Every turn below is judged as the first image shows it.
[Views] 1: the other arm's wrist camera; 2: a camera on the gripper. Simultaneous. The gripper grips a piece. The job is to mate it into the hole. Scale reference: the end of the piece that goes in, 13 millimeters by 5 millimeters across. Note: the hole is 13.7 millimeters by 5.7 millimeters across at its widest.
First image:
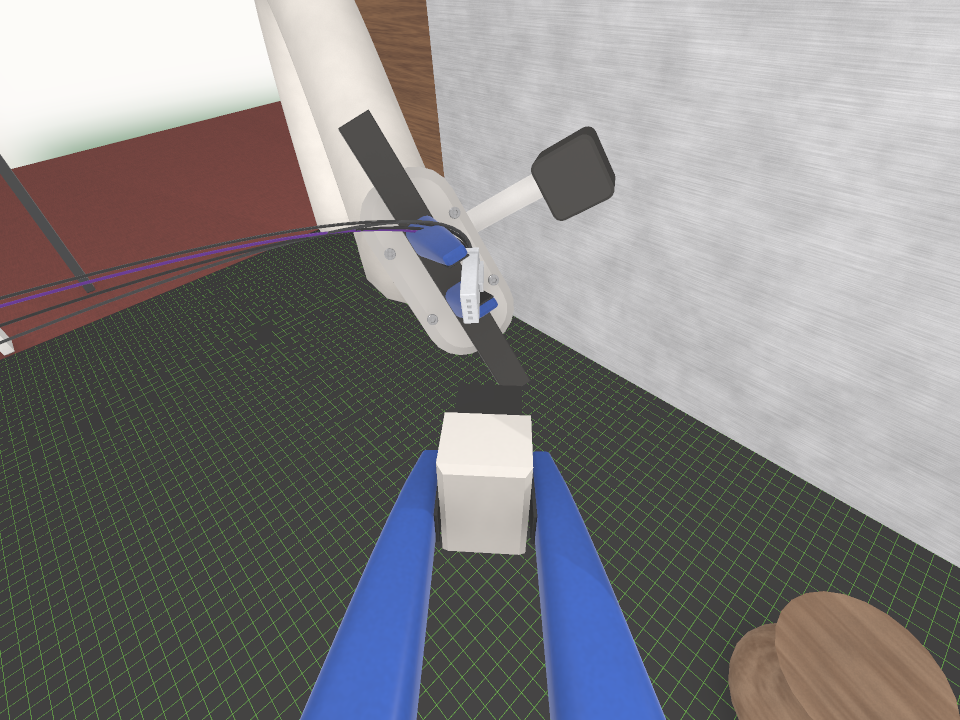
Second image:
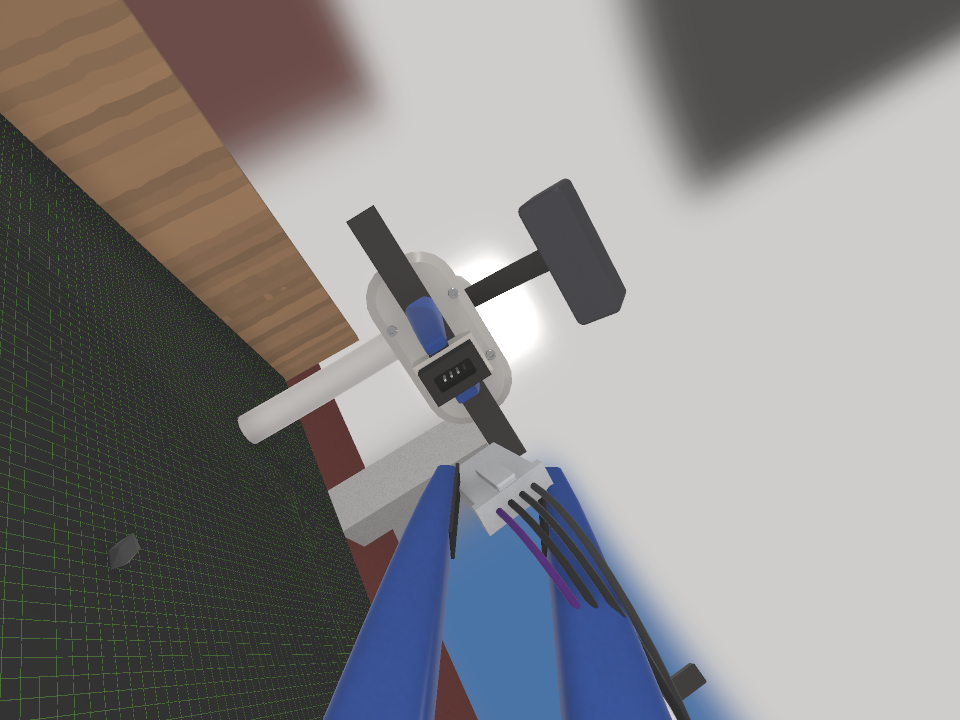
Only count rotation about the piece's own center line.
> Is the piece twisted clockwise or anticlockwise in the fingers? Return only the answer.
Clockwise
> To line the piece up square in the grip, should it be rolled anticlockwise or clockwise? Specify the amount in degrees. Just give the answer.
Anticlockwise, 30°
